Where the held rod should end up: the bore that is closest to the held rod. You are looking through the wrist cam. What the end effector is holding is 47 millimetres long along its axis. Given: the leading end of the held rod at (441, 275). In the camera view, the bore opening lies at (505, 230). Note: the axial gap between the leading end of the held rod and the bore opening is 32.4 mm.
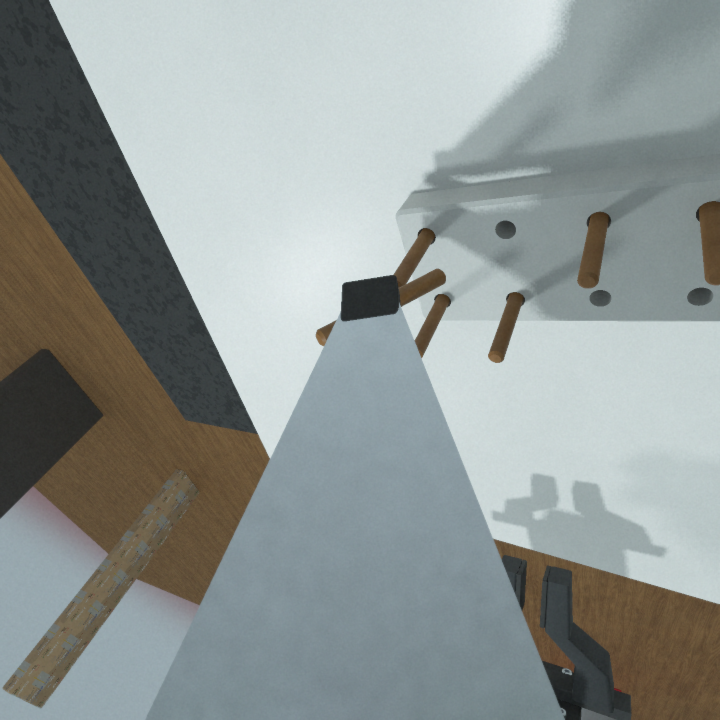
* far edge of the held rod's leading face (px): (440, 279)
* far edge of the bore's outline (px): (501, 238)
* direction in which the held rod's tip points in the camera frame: [0.80, -0.45, 0.39]
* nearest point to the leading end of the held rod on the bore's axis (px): (483, 280)
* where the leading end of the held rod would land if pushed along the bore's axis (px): (467, 226)
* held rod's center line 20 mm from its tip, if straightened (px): (422, 312)

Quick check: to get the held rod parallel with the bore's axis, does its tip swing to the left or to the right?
left

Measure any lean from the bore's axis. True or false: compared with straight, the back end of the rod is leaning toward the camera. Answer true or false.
false

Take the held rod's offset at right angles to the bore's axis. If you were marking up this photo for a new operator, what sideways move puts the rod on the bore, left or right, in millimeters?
Right, 12.7 mm

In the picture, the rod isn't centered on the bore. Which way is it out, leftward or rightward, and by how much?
Leftward, 12.7 mm

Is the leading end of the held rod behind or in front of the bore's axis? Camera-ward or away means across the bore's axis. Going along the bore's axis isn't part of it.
behind
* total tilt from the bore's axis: 30.3 degrees
